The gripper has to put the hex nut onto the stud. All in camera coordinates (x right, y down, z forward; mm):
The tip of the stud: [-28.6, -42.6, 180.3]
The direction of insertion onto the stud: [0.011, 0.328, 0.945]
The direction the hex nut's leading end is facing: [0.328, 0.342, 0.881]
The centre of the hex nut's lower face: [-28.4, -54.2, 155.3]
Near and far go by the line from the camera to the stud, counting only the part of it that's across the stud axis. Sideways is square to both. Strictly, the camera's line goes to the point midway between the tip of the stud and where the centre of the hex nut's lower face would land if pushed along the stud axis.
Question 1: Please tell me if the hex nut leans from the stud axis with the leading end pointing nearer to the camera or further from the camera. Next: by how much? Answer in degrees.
nearer, 7°
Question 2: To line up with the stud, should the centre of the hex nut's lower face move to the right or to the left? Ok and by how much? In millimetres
left, 1.2 mm
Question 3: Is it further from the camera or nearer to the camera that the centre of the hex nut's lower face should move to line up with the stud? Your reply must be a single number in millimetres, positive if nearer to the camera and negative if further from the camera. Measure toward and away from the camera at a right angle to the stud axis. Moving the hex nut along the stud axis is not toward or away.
+2.5
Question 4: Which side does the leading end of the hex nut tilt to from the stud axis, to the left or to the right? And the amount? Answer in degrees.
right, 17°
